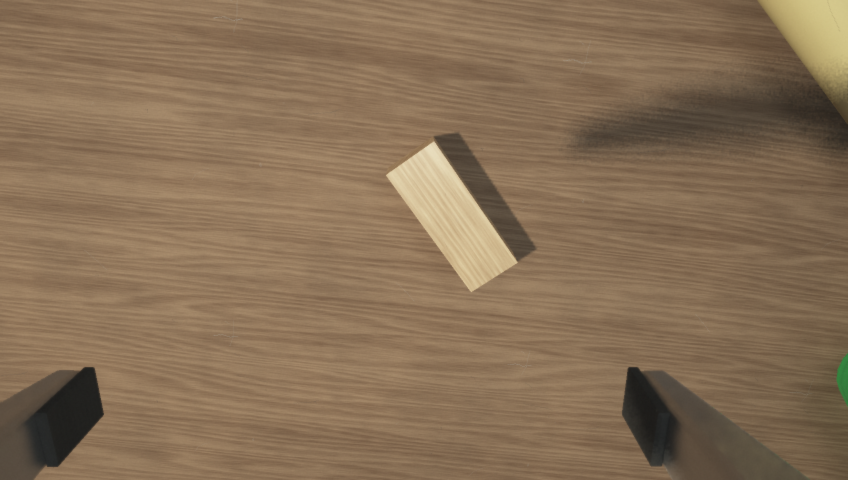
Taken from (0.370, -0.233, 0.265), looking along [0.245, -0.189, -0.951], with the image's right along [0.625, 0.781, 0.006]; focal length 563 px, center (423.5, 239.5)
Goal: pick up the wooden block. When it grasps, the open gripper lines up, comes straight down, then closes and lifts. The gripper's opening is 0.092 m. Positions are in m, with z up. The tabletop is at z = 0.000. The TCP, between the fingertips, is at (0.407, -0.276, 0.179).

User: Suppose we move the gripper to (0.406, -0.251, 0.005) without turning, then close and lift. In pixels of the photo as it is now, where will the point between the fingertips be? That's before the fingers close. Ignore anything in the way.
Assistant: (439, 145)

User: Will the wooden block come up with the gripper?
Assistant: No.
